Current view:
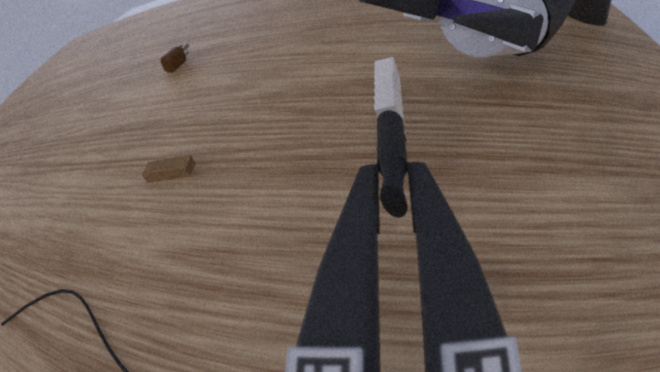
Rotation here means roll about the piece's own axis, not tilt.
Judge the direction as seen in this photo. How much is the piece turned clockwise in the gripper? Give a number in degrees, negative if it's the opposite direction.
-12
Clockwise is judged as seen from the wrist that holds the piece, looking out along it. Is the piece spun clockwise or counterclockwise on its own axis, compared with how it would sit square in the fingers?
Counterclockwise
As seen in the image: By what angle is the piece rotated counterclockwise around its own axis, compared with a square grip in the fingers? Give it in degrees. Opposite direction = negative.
12
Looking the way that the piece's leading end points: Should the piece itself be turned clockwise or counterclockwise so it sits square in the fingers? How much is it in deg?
Clockwise, 12°
